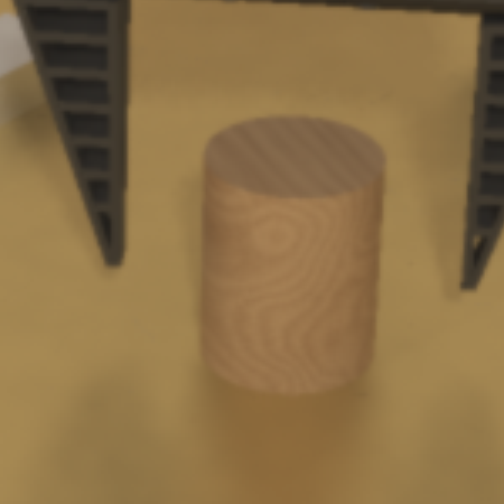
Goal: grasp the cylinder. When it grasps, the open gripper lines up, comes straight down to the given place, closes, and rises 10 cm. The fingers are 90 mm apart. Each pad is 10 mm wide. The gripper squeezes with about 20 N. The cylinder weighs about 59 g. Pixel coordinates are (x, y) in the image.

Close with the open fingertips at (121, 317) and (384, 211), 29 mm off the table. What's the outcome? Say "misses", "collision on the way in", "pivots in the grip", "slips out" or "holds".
holds
